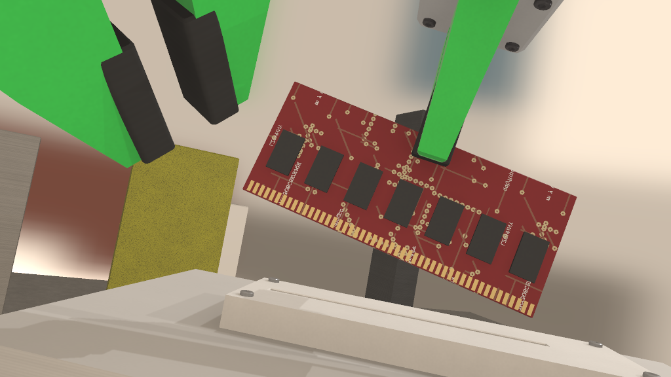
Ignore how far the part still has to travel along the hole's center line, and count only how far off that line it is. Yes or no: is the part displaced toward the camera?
Yes
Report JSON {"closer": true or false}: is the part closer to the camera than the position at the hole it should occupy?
{"closer": true}
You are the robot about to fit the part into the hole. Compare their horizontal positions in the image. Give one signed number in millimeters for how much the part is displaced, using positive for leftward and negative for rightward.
+10.8 mm
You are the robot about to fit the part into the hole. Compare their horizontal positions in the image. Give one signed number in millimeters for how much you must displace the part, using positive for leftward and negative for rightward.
-10.8 mm
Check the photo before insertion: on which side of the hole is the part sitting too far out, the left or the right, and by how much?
The left, 10.8 mm
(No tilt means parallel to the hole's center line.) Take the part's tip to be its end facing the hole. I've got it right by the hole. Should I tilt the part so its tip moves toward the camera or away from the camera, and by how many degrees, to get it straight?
Tip away from the camera, 7°
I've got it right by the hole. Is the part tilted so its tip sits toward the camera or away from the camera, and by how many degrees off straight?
Tip toward the camera, 7°
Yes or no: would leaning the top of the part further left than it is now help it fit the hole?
yes
